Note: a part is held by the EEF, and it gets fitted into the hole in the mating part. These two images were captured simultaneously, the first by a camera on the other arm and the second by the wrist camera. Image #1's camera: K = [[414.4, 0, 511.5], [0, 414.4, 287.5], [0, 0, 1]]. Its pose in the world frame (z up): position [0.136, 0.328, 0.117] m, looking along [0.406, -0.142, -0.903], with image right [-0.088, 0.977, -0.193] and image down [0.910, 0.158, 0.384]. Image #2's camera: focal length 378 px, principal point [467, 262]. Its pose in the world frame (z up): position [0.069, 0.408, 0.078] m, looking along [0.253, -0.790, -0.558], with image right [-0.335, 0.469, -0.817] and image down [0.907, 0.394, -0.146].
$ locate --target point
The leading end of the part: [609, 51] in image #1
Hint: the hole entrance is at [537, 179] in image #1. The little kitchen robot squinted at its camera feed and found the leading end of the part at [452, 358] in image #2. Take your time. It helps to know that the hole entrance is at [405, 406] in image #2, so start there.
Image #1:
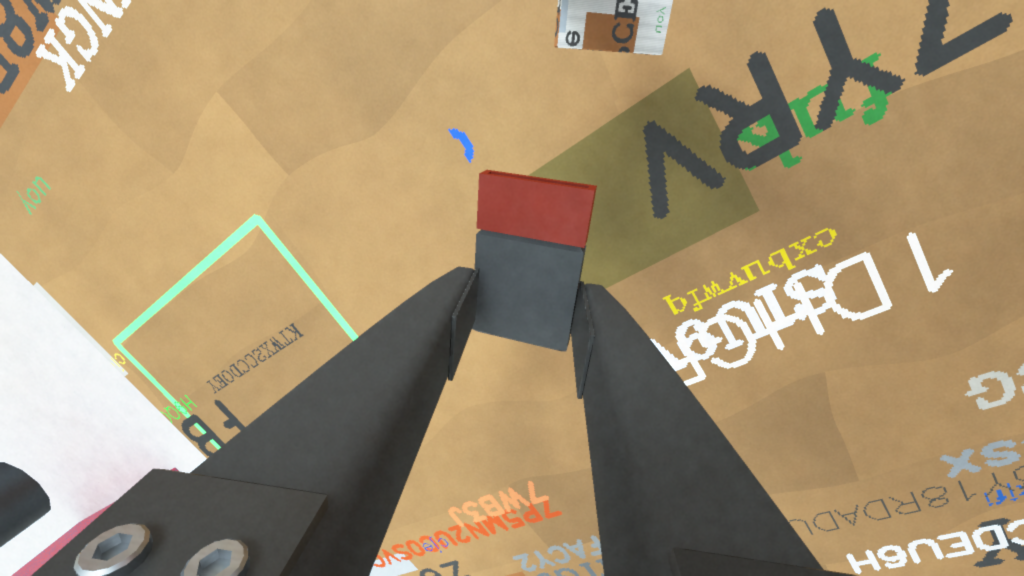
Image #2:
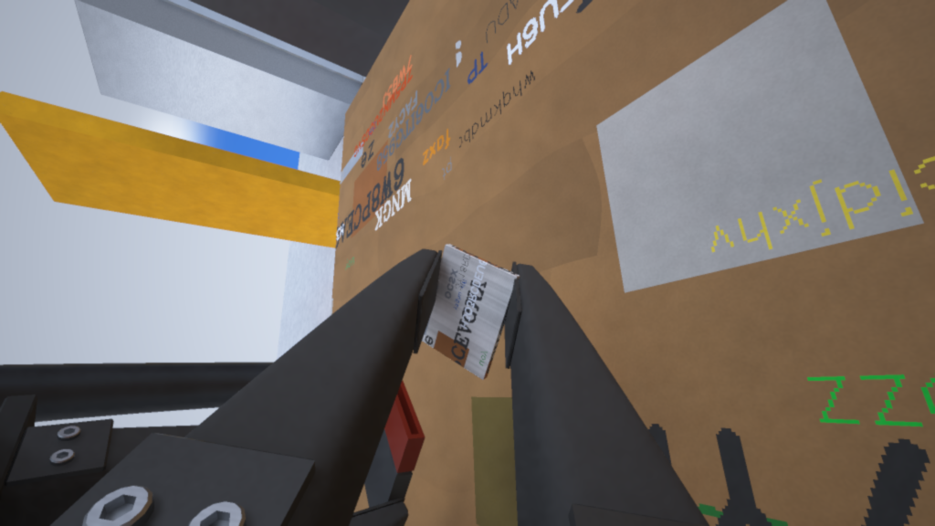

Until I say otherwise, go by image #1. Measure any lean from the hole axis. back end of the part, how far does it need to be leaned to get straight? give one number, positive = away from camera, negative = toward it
+2°
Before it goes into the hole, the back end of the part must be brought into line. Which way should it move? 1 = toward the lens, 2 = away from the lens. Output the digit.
2
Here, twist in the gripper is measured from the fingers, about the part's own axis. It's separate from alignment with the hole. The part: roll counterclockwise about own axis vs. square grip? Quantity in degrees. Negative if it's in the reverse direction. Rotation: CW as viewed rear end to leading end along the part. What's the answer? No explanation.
-31
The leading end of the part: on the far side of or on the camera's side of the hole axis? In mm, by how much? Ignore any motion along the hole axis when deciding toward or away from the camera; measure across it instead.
far side, 2.7 mm
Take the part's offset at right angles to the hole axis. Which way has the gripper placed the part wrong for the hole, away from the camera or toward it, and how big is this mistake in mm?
Away from the camera, 2.7 mm.
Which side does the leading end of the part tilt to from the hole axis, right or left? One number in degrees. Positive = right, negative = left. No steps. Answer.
1
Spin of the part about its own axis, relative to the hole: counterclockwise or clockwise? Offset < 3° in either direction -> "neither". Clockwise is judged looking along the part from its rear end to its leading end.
counterclockwise
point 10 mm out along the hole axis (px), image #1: [542, 135]
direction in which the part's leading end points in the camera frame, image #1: [-0.06, 0.88, 0.47]
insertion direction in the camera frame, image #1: [-0.08, 0.89, 0.45]
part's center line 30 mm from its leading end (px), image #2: [479, 265]
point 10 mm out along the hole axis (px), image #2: [412, 382]
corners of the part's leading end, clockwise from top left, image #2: [420, 340], [424, 338], [486, 377], [482, 380]
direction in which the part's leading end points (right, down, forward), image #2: [-0.26, 0.92, 0.28]
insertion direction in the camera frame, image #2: [-0.30, 0.91, 0.29]
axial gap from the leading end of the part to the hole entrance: 27.7 mm
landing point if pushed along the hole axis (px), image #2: [427, 431]
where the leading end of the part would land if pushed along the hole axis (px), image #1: [587, 182]
